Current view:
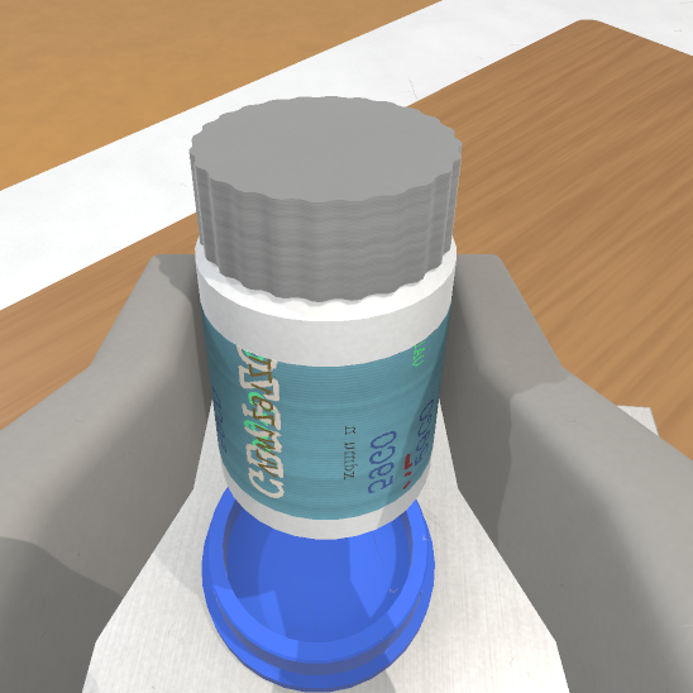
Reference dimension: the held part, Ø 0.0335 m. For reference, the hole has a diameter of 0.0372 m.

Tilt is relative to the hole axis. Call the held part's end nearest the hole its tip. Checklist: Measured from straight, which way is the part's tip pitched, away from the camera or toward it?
The tip is pitched 11.8° toward the camera.
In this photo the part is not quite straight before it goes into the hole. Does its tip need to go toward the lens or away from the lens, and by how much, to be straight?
Away from the lens, 11.8°
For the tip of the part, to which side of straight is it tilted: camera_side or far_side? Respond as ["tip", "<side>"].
["tip", "camera_side"]
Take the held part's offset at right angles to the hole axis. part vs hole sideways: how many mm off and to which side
2 mm, right
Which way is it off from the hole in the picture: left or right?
Right
